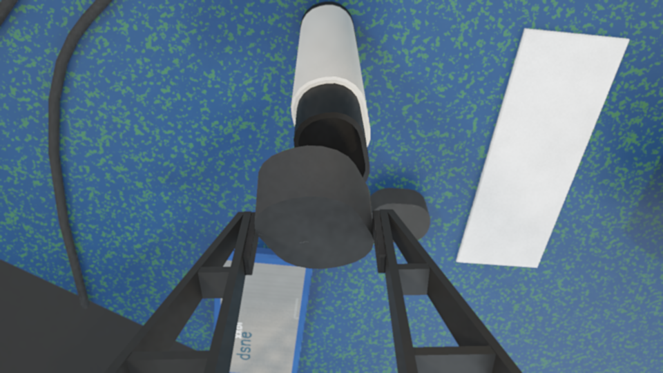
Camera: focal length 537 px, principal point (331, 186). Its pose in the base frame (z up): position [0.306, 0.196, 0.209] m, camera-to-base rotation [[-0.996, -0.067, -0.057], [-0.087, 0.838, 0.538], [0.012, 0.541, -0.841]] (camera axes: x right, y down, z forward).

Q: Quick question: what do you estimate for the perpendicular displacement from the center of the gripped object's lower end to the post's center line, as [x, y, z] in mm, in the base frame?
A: [-3.9, -1.1, 0.0]
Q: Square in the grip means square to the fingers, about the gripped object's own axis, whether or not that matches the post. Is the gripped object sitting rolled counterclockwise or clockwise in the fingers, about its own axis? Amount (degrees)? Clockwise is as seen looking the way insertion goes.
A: 21° counterclockwise
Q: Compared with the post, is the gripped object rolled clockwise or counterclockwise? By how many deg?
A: 11° counterclockwise
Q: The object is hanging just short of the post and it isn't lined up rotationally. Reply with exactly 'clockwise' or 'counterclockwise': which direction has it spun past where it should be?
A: counterclockwise
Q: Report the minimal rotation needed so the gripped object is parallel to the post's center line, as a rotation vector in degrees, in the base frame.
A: [20, 2, 0]
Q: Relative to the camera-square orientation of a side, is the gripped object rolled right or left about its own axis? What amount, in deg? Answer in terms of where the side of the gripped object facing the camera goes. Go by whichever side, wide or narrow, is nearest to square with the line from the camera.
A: 23° left
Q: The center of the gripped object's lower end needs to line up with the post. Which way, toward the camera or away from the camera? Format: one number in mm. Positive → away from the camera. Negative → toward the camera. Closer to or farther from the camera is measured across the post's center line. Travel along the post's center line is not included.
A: -0.8
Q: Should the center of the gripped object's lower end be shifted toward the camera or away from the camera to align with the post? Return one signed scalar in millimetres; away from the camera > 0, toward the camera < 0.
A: -0.8
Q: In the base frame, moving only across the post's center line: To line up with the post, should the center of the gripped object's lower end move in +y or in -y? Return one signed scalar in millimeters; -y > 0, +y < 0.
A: 1.1
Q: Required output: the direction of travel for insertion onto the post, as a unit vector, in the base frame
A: [0.00, 0.00, -1.00]
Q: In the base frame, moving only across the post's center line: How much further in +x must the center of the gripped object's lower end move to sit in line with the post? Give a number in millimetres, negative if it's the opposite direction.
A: -3.9
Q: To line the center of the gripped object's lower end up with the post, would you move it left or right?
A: right
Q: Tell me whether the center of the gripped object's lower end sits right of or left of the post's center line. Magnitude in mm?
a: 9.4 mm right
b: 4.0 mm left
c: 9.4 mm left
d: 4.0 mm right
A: b
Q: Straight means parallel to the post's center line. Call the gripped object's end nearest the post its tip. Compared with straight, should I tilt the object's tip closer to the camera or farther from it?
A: Farther from the camera.
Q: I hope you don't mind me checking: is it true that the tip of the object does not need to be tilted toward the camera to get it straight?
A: Yes
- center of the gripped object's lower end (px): (315, 186)
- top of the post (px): (332, 156)
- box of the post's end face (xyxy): [293, 112, 369, 196]
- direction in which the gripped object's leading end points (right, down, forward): [-0.02, -0.80, 0.61]
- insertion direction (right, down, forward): [-0.01, -0.54, 0.84]
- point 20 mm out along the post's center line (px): (333, 203)
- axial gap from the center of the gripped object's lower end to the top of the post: 12.2 mm
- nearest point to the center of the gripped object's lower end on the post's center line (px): (333, 183)
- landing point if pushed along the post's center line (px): (316, 159)
